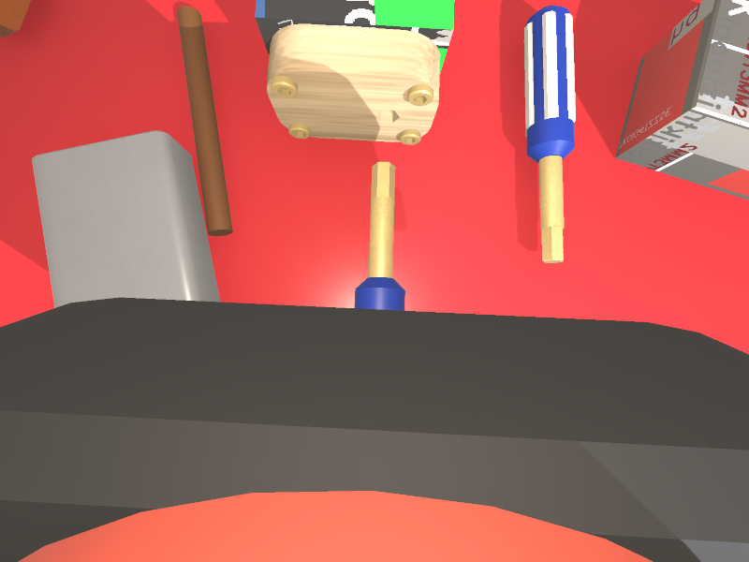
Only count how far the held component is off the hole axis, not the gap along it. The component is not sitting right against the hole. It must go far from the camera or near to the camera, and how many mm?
Far from the camera, by 0.8 mm.
